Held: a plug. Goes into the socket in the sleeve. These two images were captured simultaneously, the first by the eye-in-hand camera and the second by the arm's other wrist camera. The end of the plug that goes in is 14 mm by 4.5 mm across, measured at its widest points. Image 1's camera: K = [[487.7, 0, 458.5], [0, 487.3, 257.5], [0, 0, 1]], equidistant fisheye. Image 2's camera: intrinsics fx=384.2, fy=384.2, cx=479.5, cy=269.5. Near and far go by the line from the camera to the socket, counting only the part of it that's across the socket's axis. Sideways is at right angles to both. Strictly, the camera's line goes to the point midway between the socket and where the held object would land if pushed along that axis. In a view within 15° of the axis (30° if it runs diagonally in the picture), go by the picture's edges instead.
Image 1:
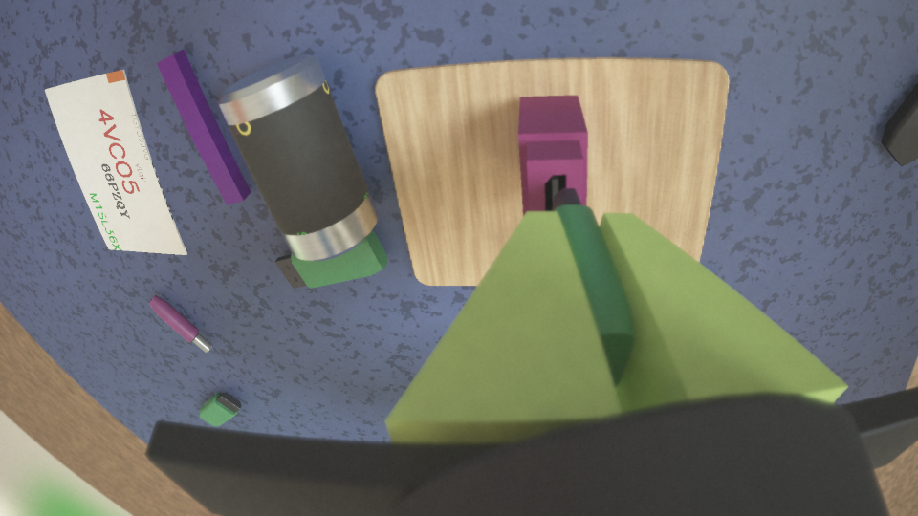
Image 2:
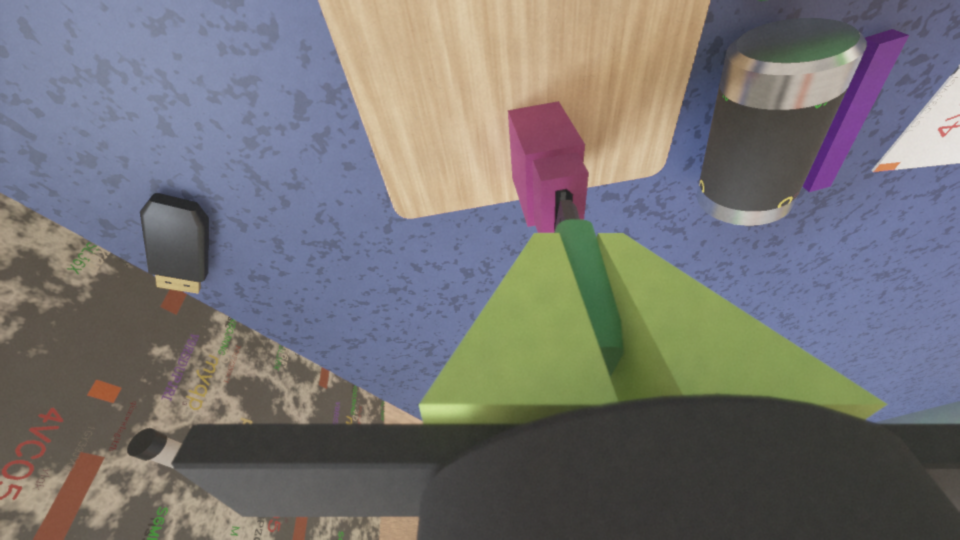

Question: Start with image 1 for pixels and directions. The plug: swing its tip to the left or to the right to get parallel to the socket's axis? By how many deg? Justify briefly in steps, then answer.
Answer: Tip at (561,215)
10 mm back along its center line: (569,241)
If it were straight, that would be at (563,241)
The difference has a component of 6.2 px to the right
At about 4.85 px/mm, that's 6.2 / 4.85 = 1.3 mm
Its tail end leans asin(1.3 / 10) = 7° that way, so its tip points to the left
Answer: Right, 7 degrees
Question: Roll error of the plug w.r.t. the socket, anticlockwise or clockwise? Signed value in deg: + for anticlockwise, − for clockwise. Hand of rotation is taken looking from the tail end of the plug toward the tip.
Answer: -7
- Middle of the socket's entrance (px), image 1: (555,202)
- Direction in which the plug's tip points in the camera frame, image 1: [0.00, -0.61, 0.79]
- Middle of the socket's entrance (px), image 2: (563,210)
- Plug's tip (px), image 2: (564,220)
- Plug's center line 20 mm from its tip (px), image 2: (577,277)
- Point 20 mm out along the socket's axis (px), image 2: (586,262)
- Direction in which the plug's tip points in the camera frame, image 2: [0.00, -0.74, 0.67]
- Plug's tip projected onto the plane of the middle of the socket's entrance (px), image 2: (559,209)
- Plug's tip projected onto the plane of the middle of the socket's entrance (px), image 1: (560,204)
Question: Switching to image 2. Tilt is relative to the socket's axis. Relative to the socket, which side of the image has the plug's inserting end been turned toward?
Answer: Right
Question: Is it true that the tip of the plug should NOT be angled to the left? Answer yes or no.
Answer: no
